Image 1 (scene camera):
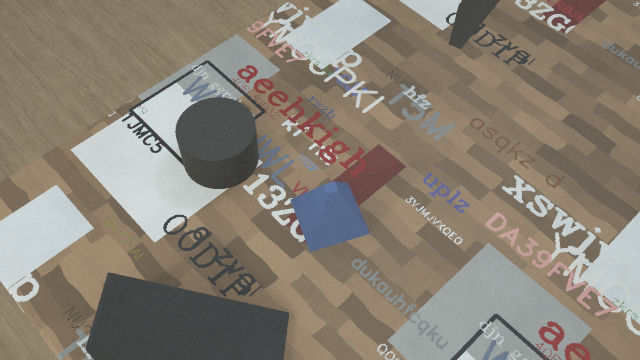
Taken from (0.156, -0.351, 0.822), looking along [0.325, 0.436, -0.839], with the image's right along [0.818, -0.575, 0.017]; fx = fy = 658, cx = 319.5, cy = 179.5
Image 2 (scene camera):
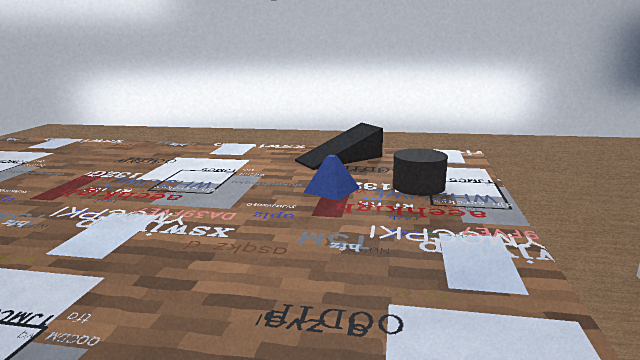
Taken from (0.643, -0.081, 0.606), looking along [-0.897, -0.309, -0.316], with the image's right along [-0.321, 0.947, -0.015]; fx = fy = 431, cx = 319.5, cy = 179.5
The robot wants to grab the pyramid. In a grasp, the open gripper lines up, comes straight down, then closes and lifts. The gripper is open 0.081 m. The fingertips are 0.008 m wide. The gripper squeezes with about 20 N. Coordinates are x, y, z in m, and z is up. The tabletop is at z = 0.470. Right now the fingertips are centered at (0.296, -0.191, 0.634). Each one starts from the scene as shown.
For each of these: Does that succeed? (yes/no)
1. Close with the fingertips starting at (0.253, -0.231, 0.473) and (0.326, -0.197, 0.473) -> no
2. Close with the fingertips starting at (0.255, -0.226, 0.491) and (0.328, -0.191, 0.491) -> no
